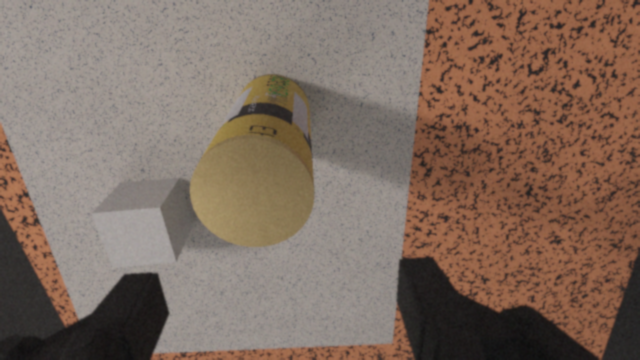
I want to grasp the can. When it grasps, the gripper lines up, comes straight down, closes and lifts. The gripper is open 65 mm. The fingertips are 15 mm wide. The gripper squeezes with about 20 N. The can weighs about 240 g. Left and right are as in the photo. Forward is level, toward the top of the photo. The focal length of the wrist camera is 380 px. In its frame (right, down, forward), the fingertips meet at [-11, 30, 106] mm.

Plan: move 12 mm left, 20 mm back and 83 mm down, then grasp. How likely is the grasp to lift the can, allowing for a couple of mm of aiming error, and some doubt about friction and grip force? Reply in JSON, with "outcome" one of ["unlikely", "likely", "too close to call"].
{"outcome": "likely"}

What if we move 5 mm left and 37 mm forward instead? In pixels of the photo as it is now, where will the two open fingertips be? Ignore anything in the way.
[113, 171] and [390, 157]

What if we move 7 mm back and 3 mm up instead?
[166, 319] and [397, 306]

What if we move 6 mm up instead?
[156, 310] and [402, 295]

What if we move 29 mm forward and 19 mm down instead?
[167, 168] and [391, 157]

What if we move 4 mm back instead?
[166, 303] and [395, 290]

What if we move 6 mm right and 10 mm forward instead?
[179, 262] and [422, 249]

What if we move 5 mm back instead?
[168, 307] and [395, 294]

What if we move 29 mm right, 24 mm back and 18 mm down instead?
[276, 305] and [460, 294]
